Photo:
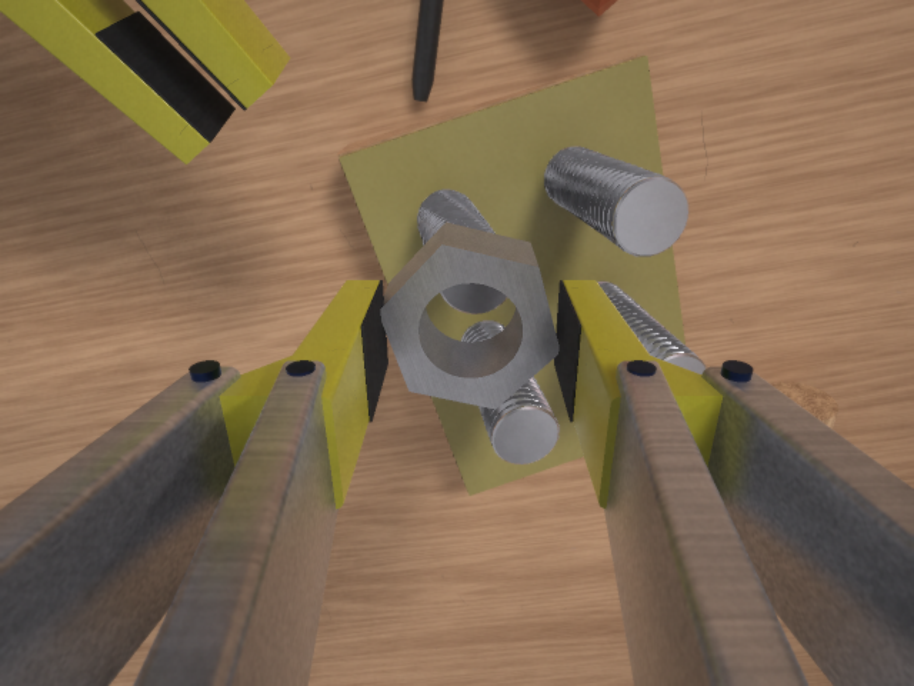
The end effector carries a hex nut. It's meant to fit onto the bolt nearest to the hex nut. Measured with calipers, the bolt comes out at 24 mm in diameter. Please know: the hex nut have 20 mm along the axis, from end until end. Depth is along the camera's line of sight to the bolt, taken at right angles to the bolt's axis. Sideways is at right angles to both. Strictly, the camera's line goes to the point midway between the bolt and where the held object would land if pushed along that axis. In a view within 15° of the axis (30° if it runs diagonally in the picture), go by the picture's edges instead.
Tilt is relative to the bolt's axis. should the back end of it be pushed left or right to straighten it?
right

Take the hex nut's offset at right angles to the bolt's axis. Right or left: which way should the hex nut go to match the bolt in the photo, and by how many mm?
Right, 4.5 mm
